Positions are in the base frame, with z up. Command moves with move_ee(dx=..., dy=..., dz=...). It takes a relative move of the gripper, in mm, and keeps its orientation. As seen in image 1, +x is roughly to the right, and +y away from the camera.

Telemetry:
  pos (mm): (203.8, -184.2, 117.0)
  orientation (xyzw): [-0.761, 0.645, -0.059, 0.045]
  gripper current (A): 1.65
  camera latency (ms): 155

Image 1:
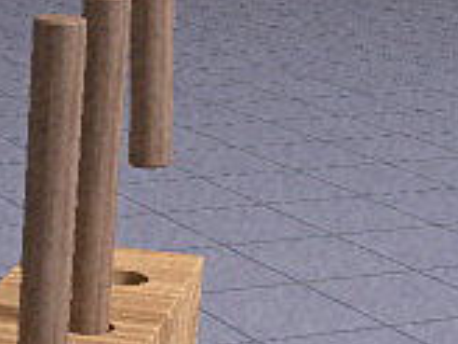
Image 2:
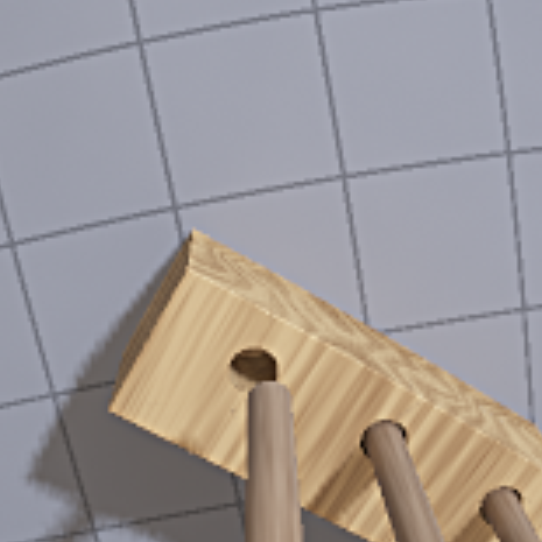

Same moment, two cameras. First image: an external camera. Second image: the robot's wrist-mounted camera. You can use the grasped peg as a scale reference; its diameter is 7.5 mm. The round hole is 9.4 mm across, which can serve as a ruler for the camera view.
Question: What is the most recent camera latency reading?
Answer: 155 ms
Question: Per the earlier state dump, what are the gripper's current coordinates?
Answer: (203.8, -184.2, 117.0)
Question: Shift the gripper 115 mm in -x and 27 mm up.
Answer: move_ee(dx=-115.0, dy=0.0, dz=27.0)
